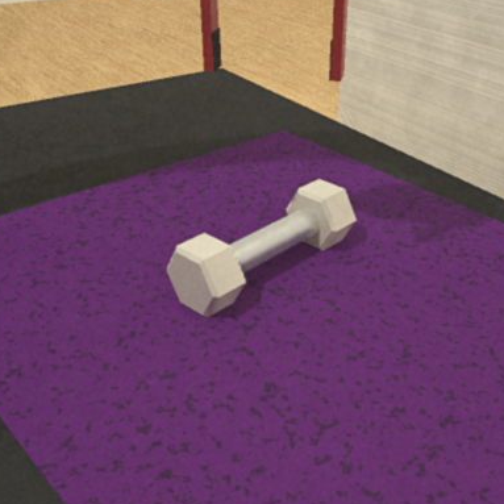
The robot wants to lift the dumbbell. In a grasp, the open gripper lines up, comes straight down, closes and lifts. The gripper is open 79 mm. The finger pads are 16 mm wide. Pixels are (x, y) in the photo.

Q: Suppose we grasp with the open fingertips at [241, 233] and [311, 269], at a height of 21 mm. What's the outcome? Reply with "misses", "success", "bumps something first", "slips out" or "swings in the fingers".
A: success
